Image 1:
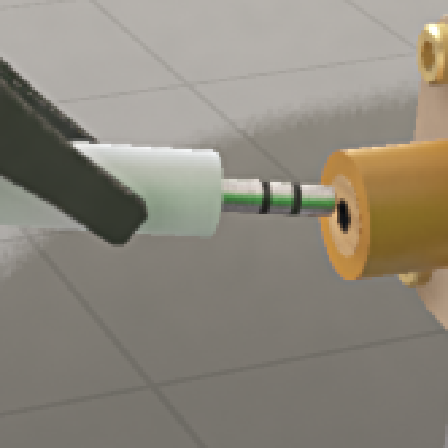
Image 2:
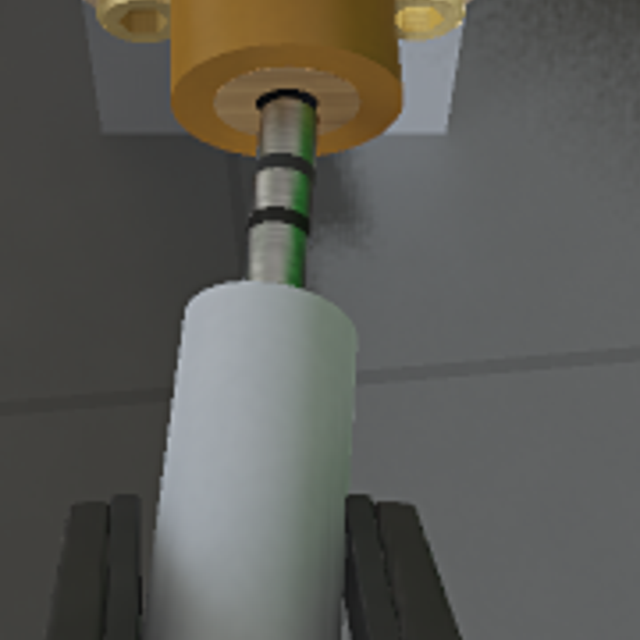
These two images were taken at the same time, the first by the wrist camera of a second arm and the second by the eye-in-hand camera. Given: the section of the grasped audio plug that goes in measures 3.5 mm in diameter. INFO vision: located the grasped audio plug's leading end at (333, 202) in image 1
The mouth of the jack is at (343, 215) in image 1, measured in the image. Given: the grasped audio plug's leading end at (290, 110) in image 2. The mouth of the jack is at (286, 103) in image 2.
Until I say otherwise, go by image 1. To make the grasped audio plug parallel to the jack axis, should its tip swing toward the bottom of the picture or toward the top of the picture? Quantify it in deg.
9° up

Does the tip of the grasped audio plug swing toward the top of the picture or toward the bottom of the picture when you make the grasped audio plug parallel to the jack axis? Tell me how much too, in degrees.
9° up

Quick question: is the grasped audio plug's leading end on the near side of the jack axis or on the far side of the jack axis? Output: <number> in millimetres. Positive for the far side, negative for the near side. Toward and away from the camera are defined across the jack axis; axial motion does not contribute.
-1.0

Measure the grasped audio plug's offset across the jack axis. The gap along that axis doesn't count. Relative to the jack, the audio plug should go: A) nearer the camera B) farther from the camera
B

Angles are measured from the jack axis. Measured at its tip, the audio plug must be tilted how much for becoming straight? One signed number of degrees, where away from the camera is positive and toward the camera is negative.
+3°

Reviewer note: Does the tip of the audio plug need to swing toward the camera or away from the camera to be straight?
The tip needs to swing 3° away from the camera.

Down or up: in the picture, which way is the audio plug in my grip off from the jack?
up

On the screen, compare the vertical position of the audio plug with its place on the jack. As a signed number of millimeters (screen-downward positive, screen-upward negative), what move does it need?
+1.6 mm
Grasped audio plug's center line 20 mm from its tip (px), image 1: (157, 191)
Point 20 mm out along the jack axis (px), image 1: (172, 235)
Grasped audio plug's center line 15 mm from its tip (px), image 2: (268, 345)
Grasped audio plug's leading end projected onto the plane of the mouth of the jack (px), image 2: (289, 88)
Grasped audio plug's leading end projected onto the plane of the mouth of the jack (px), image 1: (345, 200)

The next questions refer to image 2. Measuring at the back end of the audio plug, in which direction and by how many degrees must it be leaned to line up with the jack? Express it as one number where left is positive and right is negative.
-7°
